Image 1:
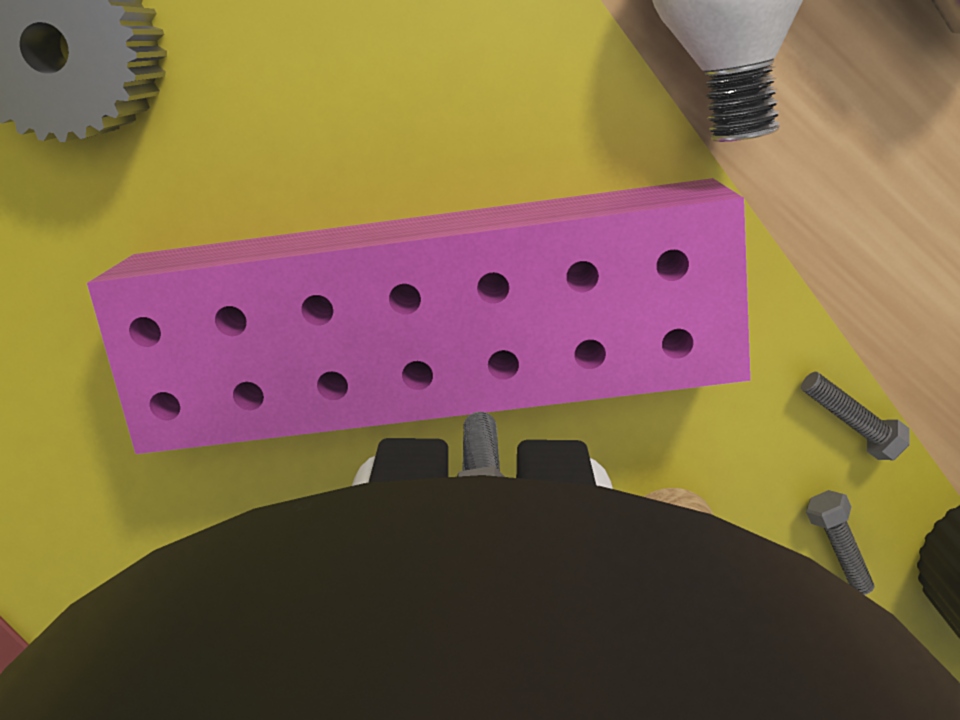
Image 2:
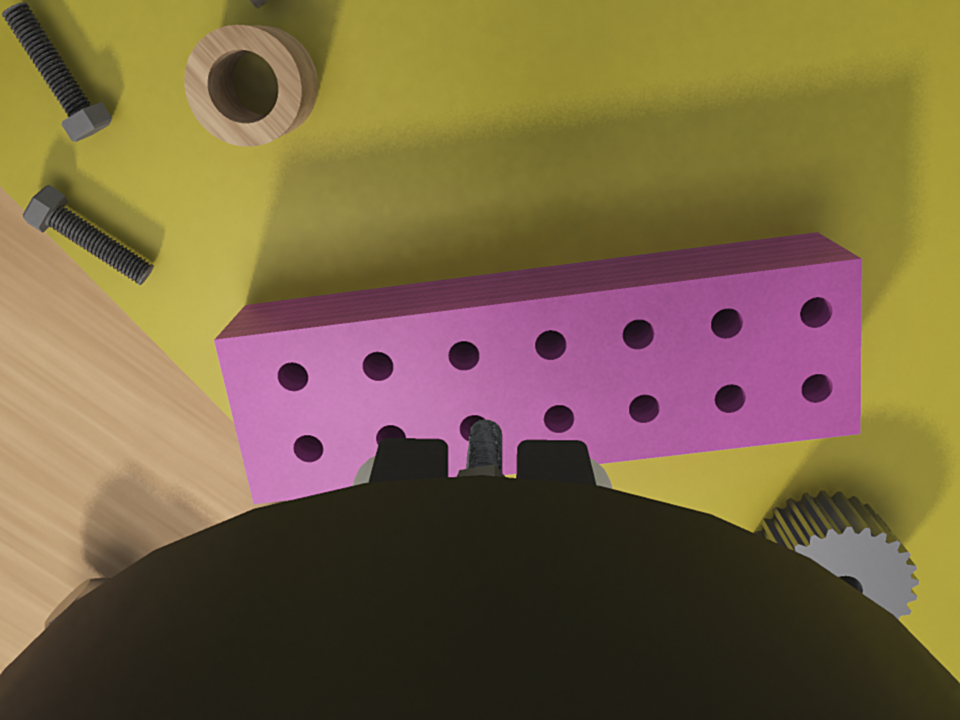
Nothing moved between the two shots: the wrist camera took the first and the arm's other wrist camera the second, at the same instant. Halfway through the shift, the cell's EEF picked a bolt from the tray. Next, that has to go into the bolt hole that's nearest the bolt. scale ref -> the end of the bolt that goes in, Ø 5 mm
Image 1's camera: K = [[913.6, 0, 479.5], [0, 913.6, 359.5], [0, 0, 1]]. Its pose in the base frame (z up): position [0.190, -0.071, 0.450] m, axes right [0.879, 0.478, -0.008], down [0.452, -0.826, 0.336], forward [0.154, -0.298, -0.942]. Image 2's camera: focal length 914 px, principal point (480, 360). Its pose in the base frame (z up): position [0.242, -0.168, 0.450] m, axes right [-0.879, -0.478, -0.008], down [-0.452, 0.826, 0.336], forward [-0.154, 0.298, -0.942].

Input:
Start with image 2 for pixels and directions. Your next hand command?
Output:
Move the bolt 4.0 mm to the left and 1.4 mm toward the viewer. Then push it straight in.
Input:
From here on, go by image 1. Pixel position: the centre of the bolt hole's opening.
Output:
(503, 364)
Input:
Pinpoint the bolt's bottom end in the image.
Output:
(479, 425)
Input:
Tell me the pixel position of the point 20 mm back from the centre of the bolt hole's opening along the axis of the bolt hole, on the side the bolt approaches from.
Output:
(505, 408)
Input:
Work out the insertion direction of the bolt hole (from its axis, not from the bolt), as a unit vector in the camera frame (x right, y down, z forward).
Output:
[0.01, -0.34, 0.94]
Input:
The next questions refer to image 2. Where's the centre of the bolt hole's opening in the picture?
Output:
(463, 355)
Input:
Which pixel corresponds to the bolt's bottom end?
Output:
(486, 434)
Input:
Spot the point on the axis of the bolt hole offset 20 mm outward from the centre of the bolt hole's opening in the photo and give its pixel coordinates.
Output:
(460, 397)
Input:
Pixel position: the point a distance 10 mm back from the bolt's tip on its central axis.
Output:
(484, 462)
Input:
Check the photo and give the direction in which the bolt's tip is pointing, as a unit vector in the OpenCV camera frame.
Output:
[0.03, -0.30, 0.95]
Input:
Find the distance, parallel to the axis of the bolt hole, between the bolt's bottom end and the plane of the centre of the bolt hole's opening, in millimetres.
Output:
30.5 mm
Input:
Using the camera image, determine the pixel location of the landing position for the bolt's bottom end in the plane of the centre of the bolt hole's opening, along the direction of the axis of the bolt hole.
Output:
(486, 363)
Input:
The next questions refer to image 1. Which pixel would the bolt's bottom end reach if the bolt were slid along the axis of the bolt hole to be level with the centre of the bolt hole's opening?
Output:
(481, 356)
